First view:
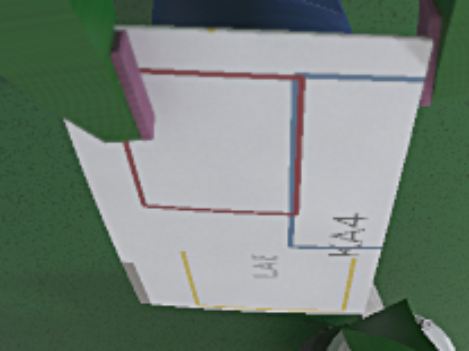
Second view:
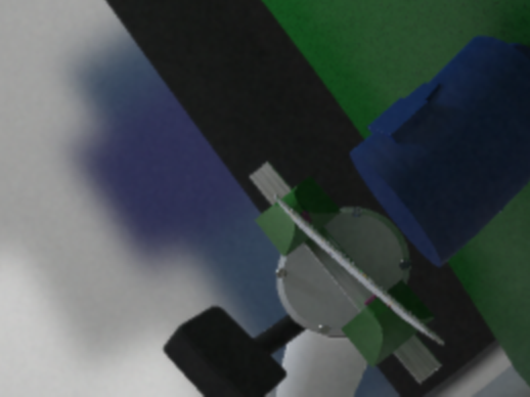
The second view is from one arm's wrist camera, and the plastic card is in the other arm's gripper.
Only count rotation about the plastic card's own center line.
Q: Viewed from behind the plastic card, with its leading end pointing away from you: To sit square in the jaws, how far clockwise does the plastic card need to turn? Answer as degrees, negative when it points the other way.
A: -7

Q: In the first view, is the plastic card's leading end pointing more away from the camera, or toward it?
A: away

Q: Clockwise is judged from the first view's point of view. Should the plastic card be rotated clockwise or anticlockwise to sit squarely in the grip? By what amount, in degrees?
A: 7° anticlockwise

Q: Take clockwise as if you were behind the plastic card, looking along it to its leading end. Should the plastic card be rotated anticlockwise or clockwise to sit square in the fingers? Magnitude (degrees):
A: 7° anticlockwise
